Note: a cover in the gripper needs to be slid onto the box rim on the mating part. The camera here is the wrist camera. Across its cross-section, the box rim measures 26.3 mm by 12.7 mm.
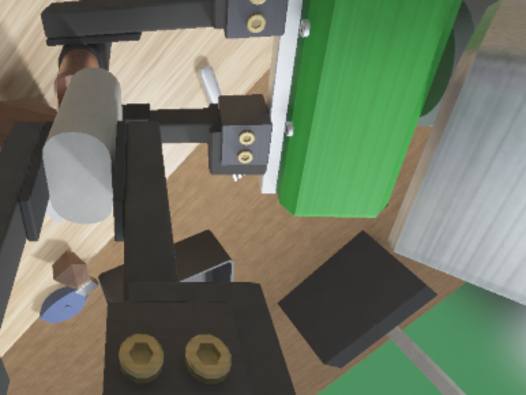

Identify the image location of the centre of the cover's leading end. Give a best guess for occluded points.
(96, 110)
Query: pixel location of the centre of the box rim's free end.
(76, 108)
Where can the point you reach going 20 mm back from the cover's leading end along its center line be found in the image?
(87, 147)
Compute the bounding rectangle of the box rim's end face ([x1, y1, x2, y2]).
[54, 70, 96, 142]
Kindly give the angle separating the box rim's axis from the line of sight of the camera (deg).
29
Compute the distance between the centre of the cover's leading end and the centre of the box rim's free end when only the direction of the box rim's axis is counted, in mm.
1.5
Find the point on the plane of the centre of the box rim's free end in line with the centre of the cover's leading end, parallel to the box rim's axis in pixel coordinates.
(96, 108)
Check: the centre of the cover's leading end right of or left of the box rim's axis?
right
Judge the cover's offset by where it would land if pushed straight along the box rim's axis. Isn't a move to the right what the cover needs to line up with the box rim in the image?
No
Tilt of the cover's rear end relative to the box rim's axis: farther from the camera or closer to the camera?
farther
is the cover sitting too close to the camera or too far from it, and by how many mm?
too close to the camera, 1.7 mm
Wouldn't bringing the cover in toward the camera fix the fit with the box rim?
No
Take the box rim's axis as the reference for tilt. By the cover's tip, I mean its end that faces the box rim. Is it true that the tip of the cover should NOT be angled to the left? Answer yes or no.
no
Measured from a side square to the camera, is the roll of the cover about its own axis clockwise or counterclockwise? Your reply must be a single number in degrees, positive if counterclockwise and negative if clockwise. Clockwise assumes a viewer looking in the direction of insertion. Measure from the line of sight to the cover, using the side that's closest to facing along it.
15
